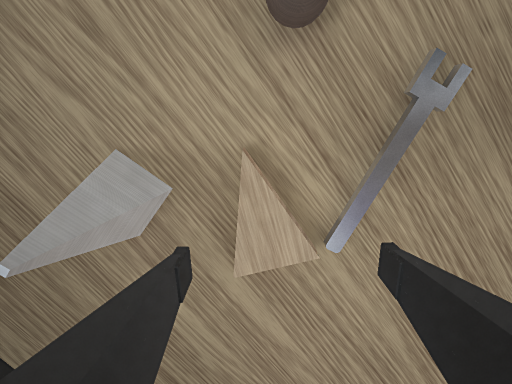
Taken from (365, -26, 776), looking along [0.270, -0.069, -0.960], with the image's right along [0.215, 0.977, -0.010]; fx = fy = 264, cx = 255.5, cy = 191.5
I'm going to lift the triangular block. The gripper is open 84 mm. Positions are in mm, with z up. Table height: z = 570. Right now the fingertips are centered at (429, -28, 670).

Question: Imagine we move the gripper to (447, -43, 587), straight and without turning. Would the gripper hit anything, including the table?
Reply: No

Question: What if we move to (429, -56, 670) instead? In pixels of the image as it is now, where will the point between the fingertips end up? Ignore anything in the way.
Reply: (222, 272)

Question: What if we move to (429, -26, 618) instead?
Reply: (279, 217)

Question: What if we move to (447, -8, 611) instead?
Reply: (309, 231)

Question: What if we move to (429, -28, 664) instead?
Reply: (283, 253)
